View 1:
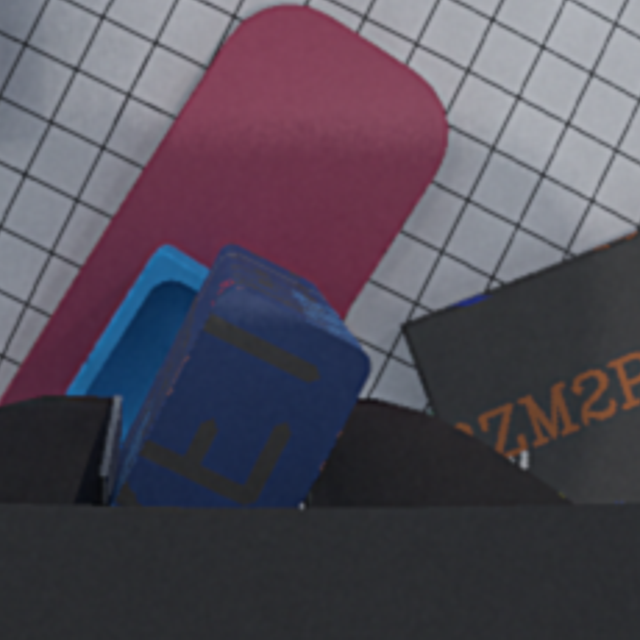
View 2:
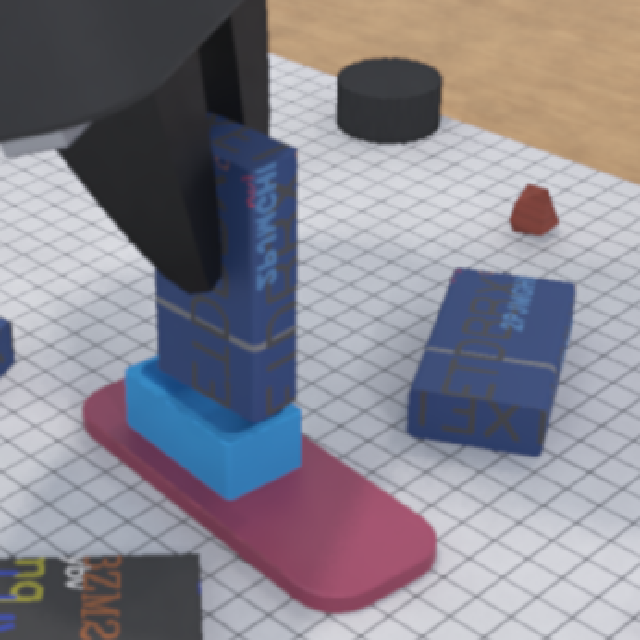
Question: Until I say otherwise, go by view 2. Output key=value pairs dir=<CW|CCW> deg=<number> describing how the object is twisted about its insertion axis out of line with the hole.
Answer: dir=CCW deg=6

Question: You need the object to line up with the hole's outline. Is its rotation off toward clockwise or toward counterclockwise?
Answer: It's off toward counterclockwise.

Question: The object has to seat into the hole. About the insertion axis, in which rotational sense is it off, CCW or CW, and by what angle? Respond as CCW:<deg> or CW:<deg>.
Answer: CCW:6

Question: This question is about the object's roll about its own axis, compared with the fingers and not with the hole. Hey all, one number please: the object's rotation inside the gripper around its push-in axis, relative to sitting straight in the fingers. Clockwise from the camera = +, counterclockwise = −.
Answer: 26°

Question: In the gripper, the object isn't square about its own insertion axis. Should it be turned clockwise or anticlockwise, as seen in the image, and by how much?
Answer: anticlockwise, 26°

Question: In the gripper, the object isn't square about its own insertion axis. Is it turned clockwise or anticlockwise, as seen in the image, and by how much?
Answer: clockwise, 26°

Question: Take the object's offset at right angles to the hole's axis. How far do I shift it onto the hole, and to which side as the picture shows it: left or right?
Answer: 3.6 mm to the left

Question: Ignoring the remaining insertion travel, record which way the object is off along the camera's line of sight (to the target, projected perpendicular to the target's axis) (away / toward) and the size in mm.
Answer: Toward, 11.7 mm

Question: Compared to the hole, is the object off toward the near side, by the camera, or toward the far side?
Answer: Toward the near side, 11.7 mm.
